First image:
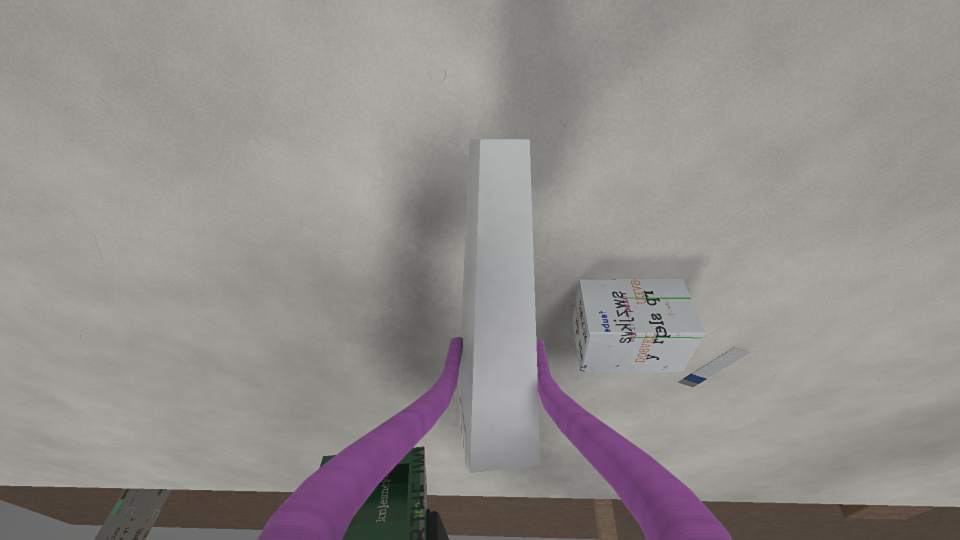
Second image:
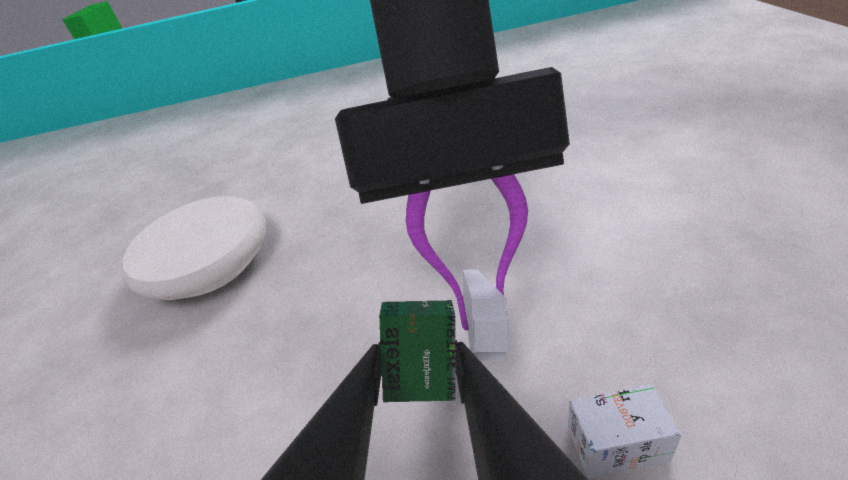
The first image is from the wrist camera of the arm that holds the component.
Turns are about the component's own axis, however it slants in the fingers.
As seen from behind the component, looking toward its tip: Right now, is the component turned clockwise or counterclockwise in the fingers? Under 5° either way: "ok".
Counterclockwise
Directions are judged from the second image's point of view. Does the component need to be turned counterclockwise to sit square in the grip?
Yes
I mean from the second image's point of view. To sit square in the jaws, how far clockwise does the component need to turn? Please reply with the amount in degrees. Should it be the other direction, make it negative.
-10
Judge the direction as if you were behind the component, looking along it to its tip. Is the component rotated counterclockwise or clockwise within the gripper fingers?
Counterclockwise
